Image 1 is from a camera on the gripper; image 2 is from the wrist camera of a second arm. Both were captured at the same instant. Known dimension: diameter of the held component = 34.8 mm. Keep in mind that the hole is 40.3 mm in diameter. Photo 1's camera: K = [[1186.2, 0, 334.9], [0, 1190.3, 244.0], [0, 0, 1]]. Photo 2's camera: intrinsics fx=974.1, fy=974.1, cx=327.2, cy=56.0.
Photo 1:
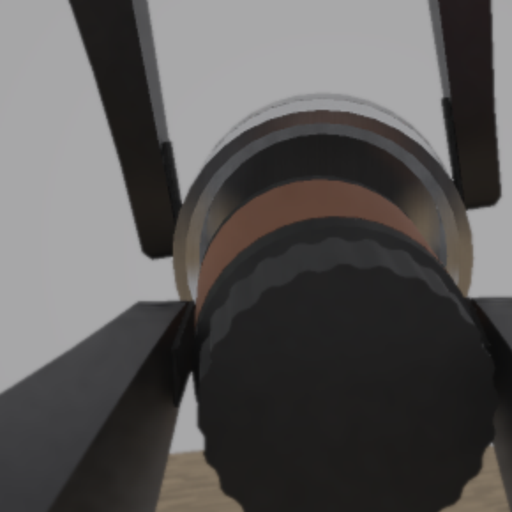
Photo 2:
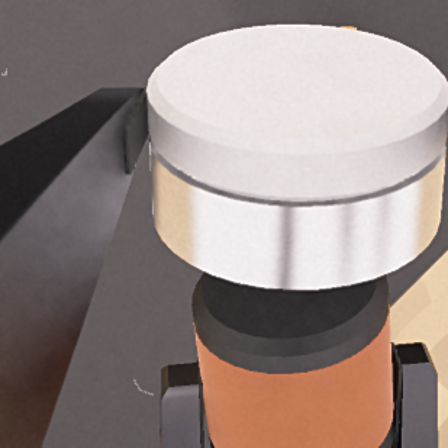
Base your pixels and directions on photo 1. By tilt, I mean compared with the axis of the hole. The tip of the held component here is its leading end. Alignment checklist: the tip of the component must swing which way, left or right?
right
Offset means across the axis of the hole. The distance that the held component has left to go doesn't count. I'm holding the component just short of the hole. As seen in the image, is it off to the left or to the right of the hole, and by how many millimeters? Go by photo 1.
To the left, 1.1 mm
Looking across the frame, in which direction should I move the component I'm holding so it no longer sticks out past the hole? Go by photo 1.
To the right.
